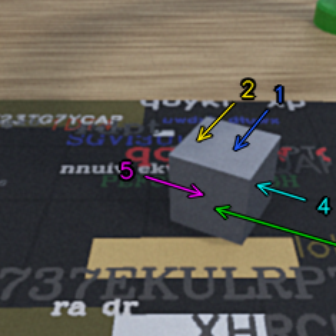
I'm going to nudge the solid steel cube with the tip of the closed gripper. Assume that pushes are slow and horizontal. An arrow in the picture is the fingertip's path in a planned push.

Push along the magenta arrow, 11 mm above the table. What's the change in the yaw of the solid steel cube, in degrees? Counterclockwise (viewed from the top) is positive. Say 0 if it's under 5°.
26
